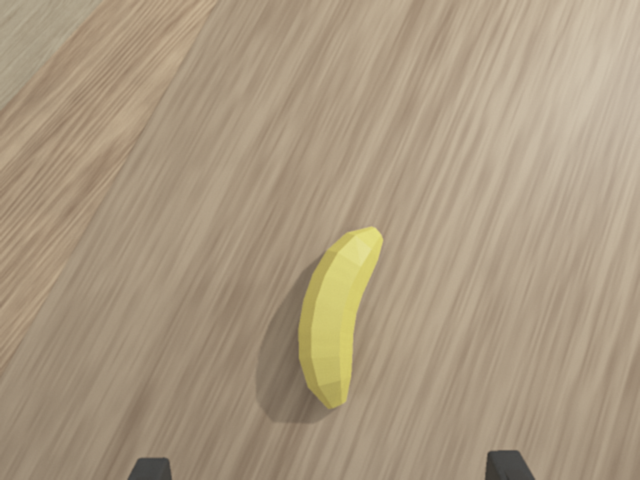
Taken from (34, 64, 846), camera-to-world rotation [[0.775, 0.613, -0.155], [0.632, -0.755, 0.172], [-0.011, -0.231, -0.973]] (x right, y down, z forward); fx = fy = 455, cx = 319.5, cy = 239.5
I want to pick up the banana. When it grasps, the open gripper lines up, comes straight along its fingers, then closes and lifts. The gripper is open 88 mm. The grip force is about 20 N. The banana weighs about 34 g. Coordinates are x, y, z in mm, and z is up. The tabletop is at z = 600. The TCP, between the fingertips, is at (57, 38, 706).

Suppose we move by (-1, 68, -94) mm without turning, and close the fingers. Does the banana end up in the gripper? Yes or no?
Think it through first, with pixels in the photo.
Open fingertips: (323, 313) and (496, 309)
Their height above the table: 11 mm
Way in: a finger hits the banana at (321, 344).
Answer: No

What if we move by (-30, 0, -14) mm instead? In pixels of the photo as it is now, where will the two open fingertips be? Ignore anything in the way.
(120, 402) and (392, 396)

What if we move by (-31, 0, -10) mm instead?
(113, 402) and (392, 396)
